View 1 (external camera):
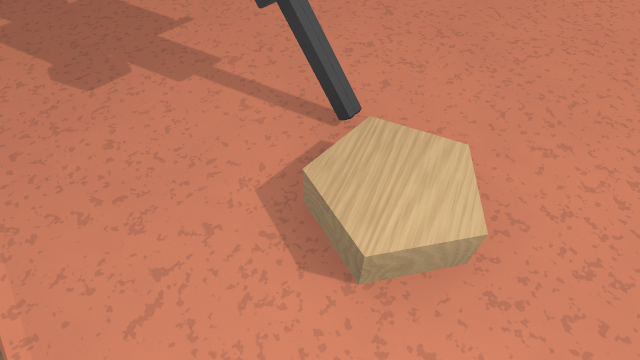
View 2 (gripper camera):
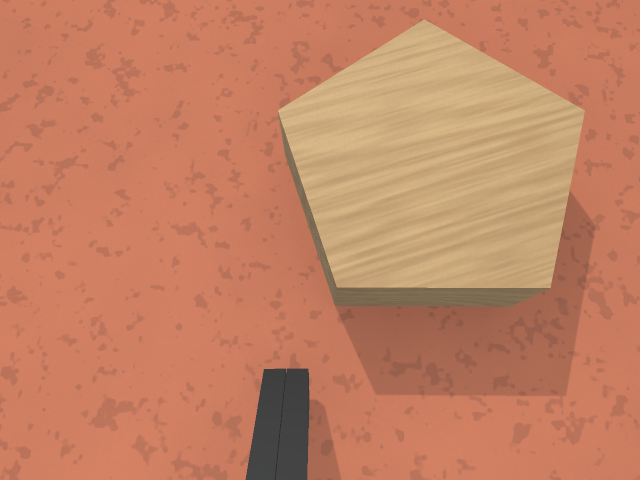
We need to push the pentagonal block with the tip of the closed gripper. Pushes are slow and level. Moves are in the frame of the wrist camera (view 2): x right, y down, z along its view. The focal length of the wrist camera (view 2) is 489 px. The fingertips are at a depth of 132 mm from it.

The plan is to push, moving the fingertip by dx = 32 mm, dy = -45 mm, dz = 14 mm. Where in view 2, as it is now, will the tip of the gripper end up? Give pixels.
[398, 216]

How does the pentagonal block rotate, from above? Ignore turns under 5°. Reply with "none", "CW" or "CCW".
none

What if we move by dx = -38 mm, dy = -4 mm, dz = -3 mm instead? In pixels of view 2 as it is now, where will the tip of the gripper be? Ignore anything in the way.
[140, 367]

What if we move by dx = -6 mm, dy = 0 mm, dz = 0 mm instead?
[264, 381]

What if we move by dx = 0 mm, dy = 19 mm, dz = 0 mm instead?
[287, 449]
